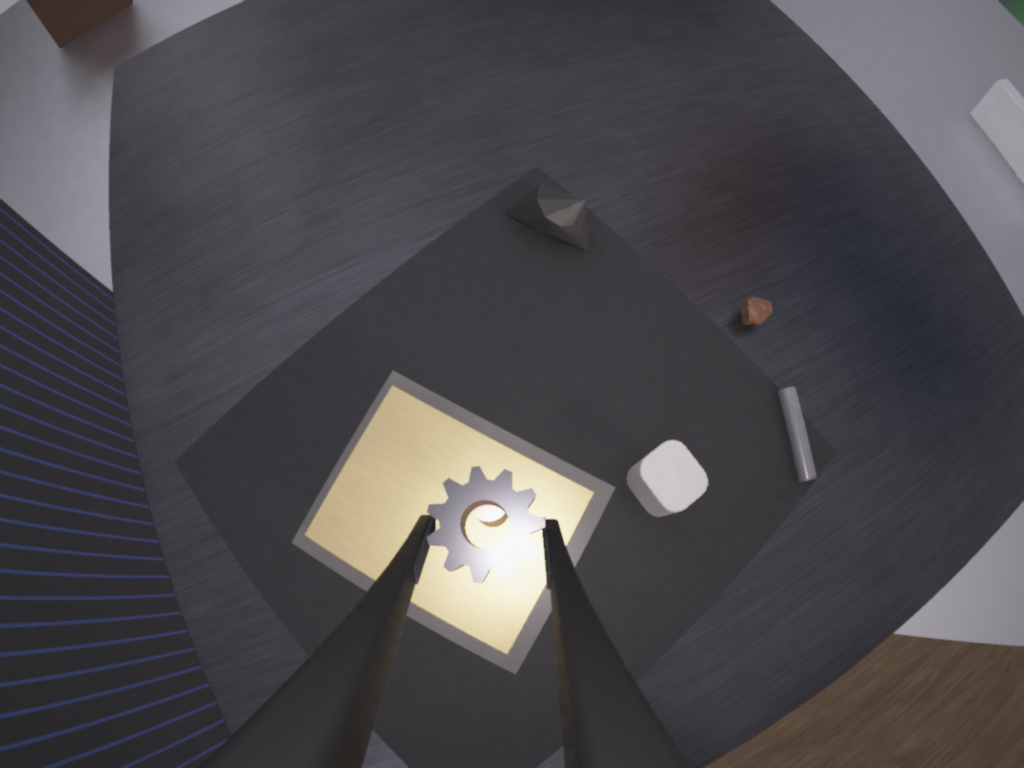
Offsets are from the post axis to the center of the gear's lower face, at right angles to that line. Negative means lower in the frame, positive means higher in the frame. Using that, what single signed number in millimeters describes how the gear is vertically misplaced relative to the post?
-8.0 mm
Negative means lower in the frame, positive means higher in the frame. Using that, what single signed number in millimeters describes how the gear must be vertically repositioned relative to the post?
+8.0 mm
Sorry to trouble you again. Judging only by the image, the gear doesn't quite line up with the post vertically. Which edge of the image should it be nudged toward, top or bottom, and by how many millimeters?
Top, 8.0 mm
